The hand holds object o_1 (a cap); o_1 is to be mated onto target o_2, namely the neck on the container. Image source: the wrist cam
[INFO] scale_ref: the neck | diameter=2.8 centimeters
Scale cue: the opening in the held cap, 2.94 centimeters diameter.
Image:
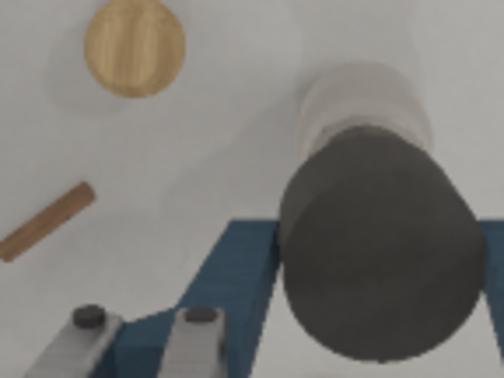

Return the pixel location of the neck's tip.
[366, 177]
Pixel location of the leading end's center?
[368, 223]
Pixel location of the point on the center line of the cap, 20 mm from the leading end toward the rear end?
[382, 261]
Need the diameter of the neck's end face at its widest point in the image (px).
126 px
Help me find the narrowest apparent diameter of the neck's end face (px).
120 px
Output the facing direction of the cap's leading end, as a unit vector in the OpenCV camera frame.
[-0.12, -0.31, 0.94]
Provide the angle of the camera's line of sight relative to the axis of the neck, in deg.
16 degrees
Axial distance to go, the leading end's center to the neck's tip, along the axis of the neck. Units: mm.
Hard to tell from this far: about 17 to 39 mm. A closer look would help.
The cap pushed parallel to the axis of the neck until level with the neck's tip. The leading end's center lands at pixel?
[366, 180]
